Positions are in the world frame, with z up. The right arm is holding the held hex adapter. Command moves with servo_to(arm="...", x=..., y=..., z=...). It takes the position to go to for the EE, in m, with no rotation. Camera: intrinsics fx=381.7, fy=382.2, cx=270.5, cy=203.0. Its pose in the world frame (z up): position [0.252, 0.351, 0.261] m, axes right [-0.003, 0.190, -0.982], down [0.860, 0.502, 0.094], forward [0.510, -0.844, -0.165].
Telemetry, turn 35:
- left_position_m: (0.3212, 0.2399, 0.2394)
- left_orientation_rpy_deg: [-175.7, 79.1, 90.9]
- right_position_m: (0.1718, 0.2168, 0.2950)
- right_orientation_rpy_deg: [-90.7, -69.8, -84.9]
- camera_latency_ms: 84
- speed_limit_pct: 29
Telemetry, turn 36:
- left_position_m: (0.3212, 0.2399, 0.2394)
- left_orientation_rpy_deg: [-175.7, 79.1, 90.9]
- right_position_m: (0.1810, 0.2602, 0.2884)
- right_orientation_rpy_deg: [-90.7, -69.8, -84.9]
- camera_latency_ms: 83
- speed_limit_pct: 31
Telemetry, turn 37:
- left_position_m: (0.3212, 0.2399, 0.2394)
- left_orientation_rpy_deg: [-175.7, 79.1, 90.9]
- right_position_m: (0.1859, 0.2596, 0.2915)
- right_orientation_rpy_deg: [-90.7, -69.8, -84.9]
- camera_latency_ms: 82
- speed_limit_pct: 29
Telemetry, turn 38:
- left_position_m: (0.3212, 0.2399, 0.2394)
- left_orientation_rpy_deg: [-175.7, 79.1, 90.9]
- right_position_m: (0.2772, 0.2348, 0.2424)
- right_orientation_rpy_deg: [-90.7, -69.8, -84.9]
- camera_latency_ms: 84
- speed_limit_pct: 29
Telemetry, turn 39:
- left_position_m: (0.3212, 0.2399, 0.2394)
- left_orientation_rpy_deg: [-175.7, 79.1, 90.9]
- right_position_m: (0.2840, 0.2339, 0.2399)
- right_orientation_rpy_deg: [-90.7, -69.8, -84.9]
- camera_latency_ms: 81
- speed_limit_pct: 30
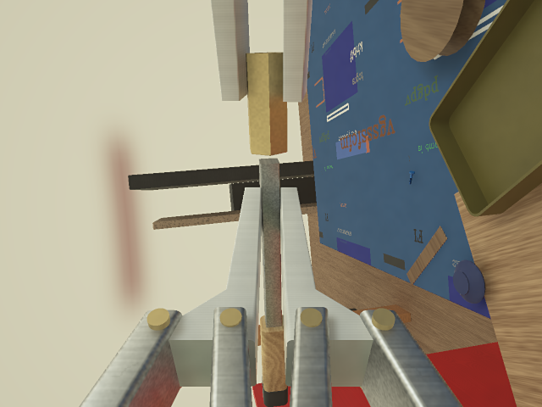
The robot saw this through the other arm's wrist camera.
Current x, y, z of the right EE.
(0.2840, 0.2339, 0.2399)
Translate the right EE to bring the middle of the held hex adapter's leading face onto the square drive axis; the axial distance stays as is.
servo_to(arm="right", x=0.2840, y=0.2339, z=0.2398)
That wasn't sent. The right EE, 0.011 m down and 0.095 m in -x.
servo_to(arm="right", x=0.1890, y=0.2339, z=0.2289)
